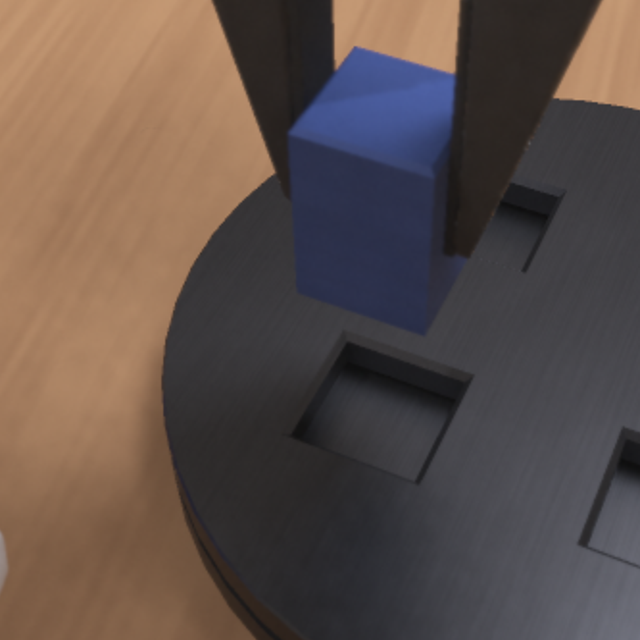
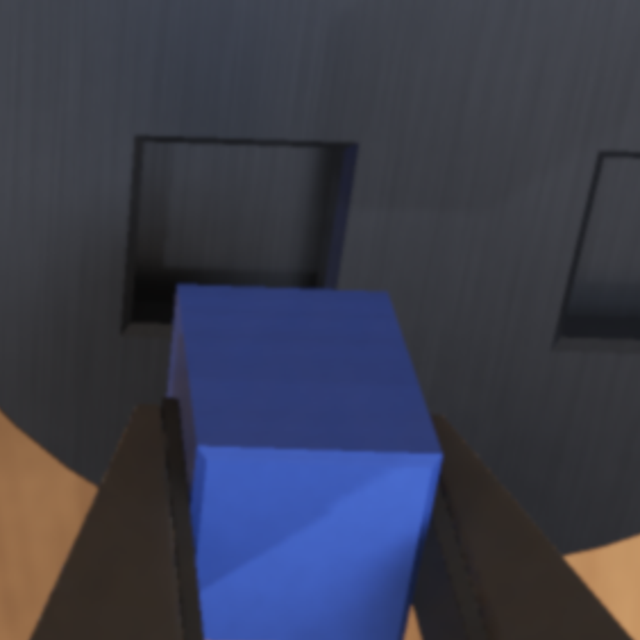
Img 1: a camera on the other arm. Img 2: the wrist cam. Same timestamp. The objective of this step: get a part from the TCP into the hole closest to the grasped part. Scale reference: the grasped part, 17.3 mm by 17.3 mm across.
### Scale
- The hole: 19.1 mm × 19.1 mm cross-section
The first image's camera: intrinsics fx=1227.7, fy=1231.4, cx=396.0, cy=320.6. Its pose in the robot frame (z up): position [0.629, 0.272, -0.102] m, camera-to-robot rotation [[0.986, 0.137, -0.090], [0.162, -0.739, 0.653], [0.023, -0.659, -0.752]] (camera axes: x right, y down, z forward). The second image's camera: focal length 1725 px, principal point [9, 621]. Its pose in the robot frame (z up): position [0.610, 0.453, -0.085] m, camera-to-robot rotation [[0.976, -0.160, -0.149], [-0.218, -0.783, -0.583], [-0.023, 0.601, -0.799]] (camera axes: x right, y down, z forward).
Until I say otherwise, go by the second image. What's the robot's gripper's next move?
Shift the part 1 mm left. Then guide it straight in.
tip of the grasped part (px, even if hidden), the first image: [387, 272]
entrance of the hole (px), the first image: [379, 403]
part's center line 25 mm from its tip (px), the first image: [391, 117]
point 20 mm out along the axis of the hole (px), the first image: [381, 311]
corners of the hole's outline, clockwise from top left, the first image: [347, 336], [465, 377], [415, 477], [290, 430]
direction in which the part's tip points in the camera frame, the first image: [-0.02, 0.66, 0.75]
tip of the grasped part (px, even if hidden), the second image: [269, 376]
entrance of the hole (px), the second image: [235, 243]
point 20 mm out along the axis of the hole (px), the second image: [253, 339]
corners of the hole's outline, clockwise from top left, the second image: [144, 146], [346, 153], [319, 334], [131, 327]
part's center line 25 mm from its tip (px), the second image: [302, 541]
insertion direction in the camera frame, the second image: [0.02, -0.60, 0.80]
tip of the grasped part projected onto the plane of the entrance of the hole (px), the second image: [241, 240]
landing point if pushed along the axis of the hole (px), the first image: [384, 403]
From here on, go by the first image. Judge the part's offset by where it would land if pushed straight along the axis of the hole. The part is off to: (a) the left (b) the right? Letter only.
b
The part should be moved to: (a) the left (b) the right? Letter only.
a
